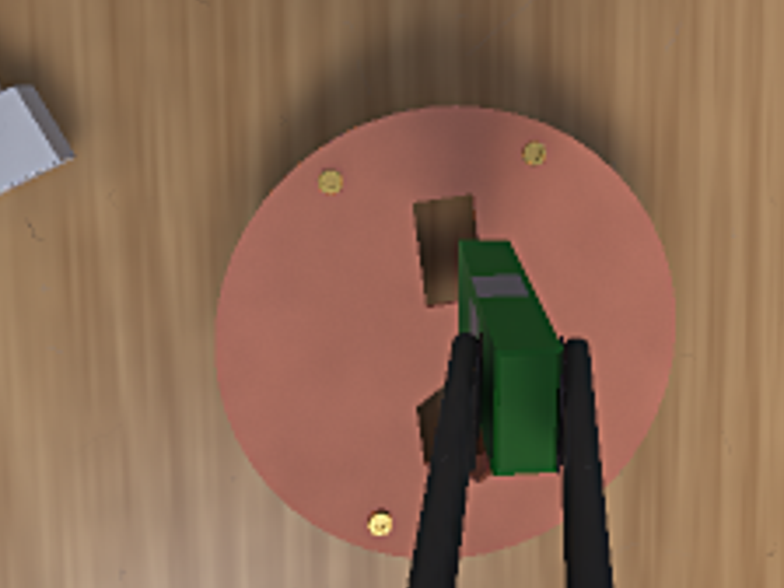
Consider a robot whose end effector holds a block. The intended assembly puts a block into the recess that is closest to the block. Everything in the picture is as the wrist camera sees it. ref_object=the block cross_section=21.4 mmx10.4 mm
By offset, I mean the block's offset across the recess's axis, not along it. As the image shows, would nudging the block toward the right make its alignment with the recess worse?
Yes

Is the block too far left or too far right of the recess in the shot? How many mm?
Right, 4.0 mm

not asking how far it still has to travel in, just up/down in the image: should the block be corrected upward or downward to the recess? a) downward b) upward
b

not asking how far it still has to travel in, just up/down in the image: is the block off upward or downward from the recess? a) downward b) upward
a

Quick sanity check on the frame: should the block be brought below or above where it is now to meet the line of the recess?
Above

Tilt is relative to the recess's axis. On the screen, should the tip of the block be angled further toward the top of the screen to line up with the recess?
No

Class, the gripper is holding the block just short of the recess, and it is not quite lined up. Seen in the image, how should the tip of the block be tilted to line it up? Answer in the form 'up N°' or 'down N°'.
down 8.3°

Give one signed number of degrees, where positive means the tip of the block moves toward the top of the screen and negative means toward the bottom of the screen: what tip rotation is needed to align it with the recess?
-8.3

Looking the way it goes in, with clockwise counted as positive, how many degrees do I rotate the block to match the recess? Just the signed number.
-7.1

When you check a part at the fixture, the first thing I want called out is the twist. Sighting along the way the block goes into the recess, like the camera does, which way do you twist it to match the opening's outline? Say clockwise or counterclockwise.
counterclockwise

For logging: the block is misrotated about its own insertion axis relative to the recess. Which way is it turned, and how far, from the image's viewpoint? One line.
clockwise 7.1 degrees
